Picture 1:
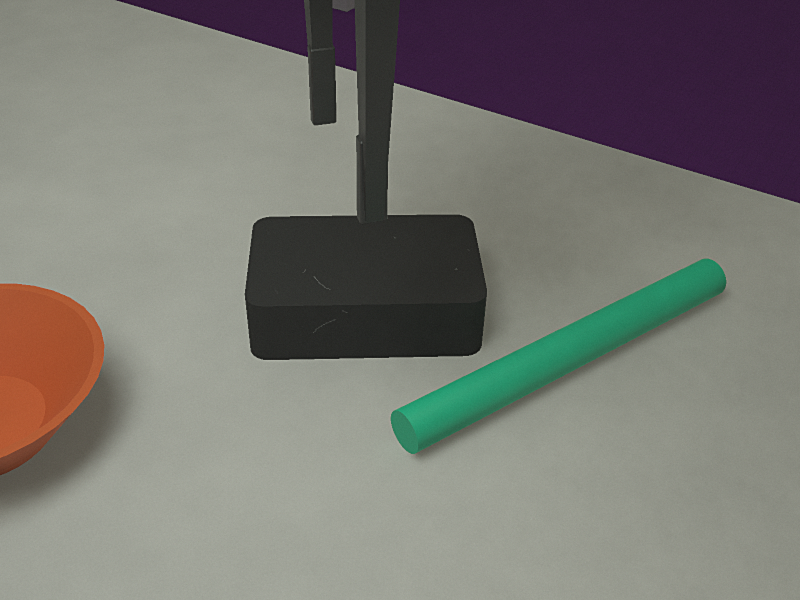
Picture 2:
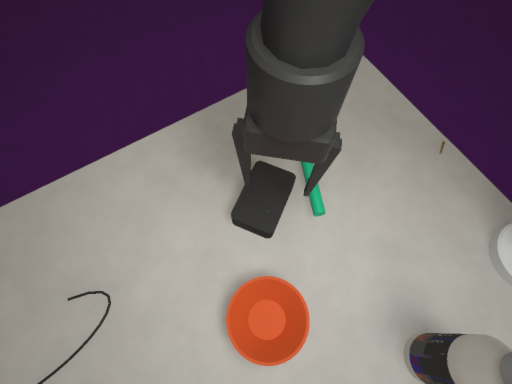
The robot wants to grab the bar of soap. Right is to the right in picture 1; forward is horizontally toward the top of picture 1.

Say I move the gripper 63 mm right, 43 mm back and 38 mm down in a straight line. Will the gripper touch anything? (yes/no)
no
